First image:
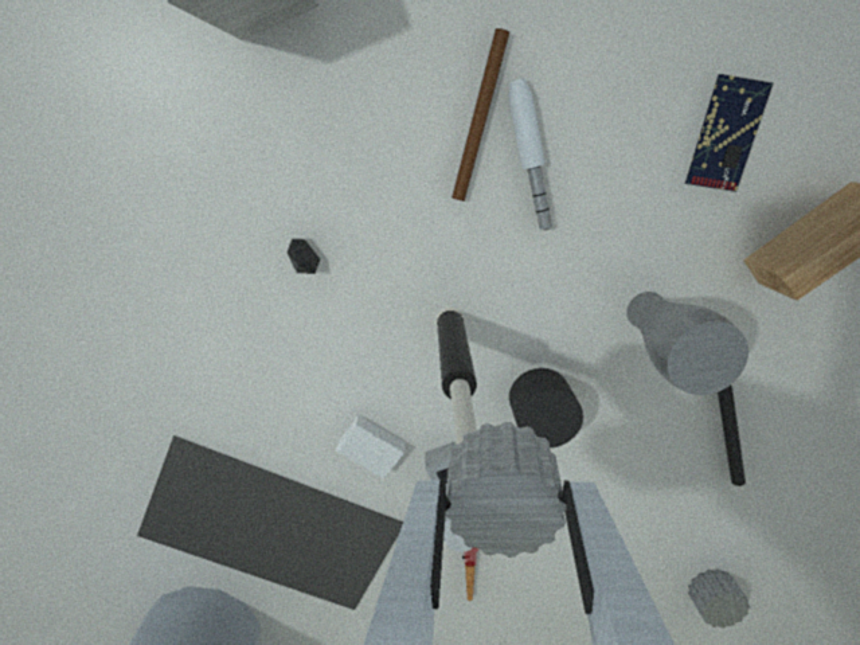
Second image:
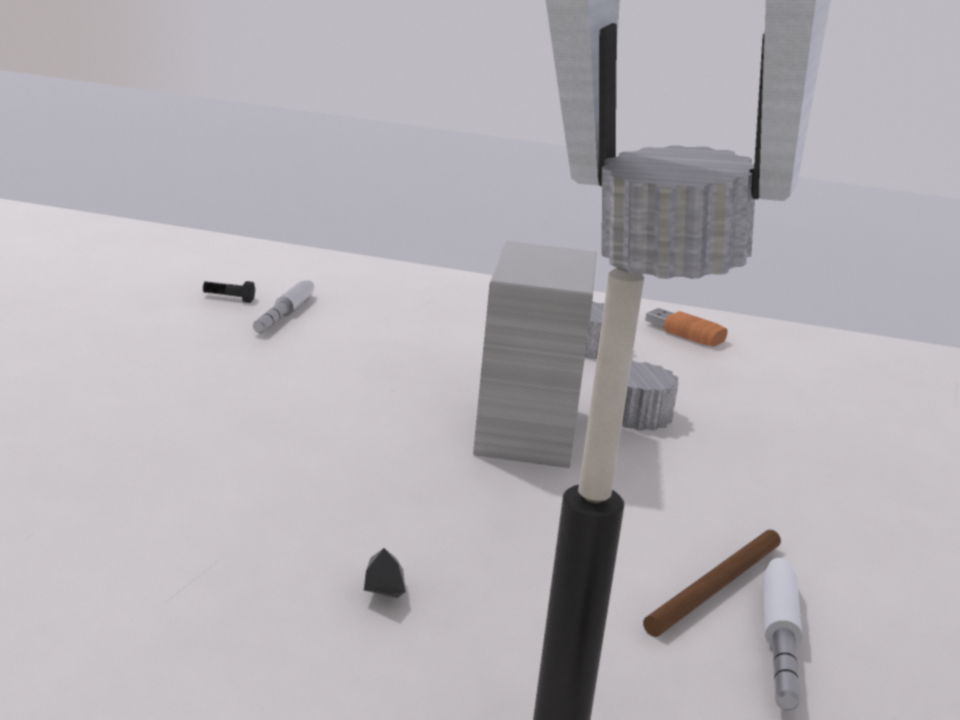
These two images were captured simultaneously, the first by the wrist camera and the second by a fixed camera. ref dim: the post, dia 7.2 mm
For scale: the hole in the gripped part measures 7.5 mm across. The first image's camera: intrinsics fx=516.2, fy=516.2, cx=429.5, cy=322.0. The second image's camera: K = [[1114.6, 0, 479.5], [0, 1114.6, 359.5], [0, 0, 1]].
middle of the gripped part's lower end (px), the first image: x=502, y=465
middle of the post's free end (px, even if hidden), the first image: x=471, y=470
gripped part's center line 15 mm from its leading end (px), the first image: x=504, y=506
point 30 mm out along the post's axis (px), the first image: x=483, y=550
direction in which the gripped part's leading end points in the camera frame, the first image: [0.08, -0.43, 0.90]
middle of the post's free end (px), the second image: x=627, y=269
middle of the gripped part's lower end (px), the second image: x=675, y=252
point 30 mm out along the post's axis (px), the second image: x=649, y=119
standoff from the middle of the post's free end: 4.2 mm
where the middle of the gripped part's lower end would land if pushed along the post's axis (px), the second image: x=672, y=271
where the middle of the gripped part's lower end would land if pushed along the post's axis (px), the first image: x=500, y=456
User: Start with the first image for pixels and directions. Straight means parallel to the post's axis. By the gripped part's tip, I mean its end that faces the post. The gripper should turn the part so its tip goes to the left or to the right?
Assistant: So the tip goes to the left.
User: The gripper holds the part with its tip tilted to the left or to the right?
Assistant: The tip is tilted to the right.
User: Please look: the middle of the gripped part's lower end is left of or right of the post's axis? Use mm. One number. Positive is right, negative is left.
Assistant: 8.7
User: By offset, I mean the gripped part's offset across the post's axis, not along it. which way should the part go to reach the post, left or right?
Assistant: left
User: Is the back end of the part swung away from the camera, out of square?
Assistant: Yes
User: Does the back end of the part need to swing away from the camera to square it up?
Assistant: No
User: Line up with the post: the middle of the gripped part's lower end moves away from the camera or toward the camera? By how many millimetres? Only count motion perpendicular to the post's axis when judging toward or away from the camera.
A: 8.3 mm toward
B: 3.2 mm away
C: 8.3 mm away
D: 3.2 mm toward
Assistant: B
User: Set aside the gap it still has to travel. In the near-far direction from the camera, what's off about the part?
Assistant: It's too near the camera.
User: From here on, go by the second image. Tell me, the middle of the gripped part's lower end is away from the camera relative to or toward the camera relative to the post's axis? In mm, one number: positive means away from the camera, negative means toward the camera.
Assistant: 2.3
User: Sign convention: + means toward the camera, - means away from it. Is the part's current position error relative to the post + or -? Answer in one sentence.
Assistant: The error is -.
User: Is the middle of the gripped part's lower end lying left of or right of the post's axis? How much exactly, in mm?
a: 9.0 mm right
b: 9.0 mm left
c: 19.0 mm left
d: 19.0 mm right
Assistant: a
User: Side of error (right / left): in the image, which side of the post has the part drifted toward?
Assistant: Right
